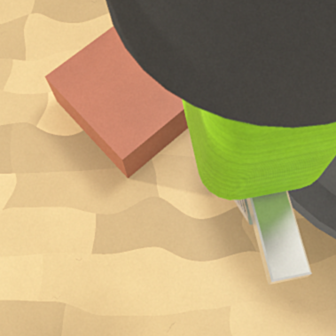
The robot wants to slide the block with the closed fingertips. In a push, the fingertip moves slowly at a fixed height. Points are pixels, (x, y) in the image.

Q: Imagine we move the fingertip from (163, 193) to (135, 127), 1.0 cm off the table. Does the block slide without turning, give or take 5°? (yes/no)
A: yes
